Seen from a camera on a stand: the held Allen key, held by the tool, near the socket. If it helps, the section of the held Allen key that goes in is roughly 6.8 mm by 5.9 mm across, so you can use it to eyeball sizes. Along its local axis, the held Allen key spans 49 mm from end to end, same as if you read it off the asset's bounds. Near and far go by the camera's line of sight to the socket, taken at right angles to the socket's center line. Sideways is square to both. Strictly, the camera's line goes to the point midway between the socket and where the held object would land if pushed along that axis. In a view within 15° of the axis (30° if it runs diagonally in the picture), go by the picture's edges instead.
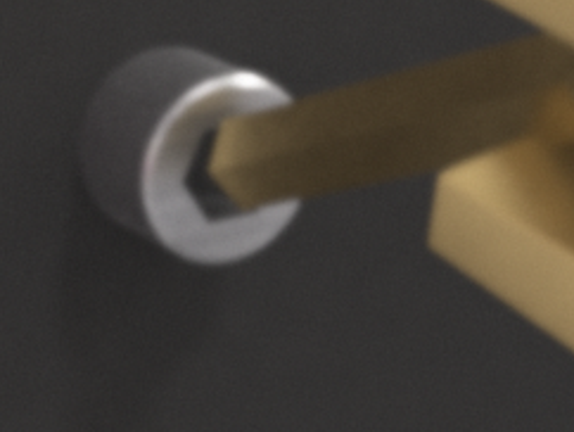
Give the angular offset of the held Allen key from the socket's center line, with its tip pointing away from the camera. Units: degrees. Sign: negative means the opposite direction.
12
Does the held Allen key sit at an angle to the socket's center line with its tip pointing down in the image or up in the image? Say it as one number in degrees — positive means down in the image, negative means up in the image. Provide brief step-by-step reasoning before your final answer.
Tip at [253, 161]
30 mm back along its center line: [497, 102]
If it were straight, that would be at [525, 290]
The difference has a component of 156.9 px up in the image
At about 18.06 px/mm, that's 156.9 / 18.06 = 8.7 mm
Its back end leans asin(8.7 / 30) = 17° that way, so its tip points down in the image
=> 17
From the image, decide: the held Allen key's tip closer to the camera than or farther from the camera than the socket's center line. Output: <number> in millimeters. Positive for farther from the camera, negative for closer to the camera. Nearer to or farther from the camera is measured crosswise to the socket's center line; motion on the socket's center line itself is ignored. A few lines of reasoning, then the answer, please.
Tip at [253, 161], socket at [231, 172]
Gap along the axis ≈ 2.7 mm
Pushed straight in, it lands at [232, 151]
Its miss has a component of 7.6 px closer to the camera
Scale that way ≈ 12.95 px/mm
Offset = 7.6 / 12.95 = 0.6 mm
=> -0.6
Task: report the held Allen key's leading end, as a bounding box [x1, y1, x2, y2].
[214, 119, 292, 204]
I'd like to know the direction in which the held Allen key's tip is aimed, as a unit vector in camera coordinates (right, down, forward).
[-0.43, 0.07, 0.90]
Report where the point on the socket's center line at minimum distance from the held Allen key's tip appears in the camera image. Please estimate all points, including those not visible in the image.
[252, 182]
